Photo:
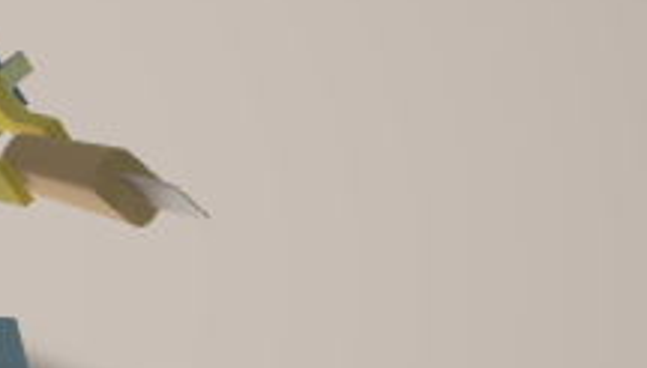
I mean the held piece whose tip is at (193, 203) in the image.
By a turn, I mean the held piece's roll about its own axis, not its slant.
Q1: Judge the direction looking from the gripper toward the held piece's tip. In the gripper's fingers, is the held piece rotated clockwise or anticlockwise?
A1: clockwise
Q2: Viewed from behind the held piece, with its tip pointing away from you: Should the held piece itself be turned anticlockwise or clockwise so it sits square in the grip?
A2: anticlockwise
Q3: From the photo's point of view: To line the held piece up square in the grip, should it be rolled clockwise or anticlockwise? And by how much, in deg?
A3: clockwise, 15°
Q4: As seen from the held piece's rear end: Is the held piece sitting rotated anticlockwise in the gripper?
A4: no
